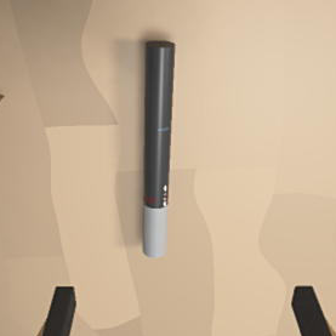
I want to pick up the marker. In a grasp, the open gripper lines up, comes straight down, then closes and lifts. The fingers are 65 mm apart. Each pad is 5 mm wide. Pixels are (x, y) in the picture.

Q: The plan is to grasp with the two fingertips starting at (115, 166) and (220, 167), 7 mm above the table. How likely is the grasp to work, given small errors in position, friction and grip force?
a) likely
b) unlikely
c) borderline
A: a
